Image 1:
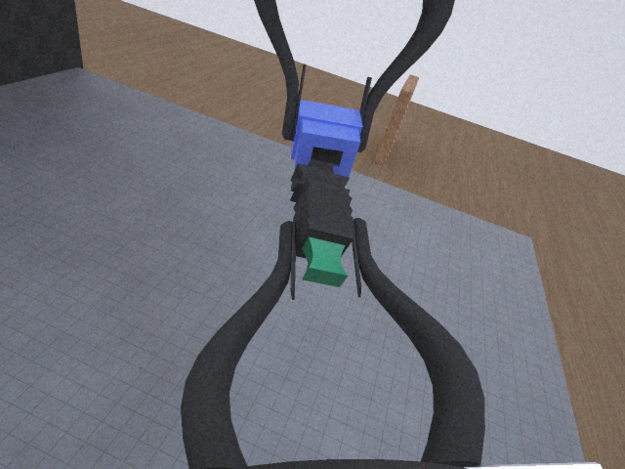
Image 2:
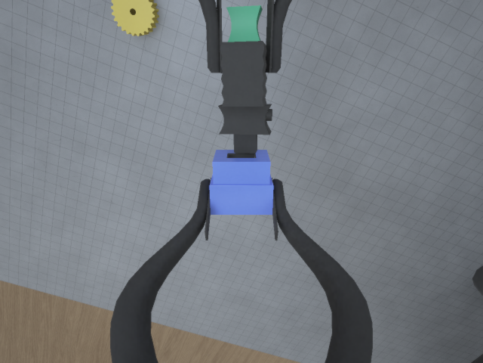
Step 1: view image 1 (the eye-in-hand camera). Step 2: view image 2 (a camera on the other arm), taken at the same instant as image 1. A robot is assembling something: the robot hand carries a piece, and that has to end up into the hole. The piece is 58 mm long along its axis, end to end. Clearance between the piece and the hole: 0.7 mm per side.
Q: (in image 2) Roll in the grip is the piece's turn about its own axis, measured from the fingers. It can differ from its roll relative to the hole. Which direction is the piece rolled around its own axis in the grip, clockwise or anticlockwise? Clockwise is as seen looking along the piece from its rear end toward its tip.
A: Clockwise
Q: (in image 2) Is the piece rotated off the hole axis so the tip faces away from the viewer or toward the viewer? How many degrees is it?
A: Toward, 2°
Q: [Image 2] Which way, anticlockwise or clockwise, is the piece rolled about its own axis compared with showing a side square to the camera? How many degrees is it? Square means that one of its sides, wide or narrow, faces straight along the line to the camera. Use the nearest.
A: Clockwise, 8°
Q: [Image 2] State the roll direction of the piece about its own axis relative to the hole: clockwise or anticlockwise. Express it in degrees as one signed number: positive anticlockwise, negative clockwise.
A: -9
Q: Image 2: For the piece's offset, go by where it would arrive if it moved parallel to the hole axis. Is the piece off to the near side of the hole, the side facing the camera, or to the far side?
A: far
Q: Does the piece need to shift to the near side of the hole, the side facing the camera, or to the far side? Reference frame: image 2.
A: near
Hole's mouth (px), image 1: (326, 156)
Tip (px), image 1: (319, 165)
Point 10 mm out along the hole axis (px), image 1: (327, 171)
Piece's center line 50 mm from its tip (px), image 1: (323, 257)
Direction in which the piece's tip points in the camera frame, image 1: [-0.02, -0.75, 0.67]
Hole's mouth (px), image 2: (241, 155)
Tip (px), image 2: (245, 151)
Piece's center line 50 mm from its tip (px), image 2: (244, 31)
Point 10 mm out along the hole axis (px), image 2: (241, 133)
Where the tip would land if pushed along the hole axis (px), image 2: (245, 152)
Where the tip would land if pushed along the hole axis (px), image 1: (319, 165)
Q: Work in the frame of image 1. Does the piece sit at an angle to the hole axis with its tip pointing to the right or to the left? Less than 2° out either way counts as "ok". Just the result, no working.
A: ok
